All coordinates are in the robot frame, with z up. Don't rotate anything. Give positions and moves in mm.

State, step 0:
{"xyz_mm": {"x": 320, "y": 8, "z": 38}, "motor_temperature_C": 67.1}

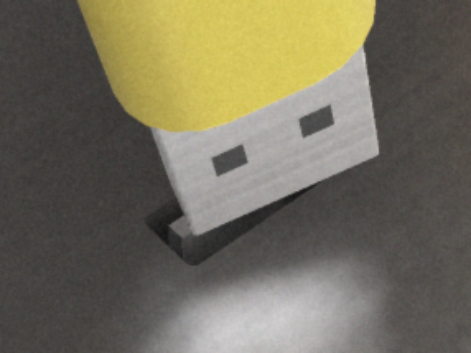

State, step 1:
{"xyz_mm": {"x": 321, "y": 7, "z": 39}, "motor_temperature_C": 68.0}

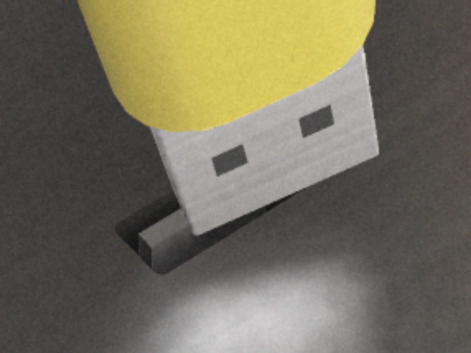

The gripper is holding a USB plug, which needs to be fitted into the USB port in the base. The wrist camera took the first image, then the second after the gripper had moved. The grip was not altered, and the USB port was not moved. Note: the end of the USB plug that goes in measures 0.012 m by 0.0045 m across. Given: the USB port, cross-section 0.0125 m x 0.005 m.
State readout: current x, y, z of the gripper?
{"x": 321, "y": 7, "z": 39}
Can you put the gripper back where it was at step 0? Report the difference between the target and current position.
{"x": -1, "y": 1, "z": -1}
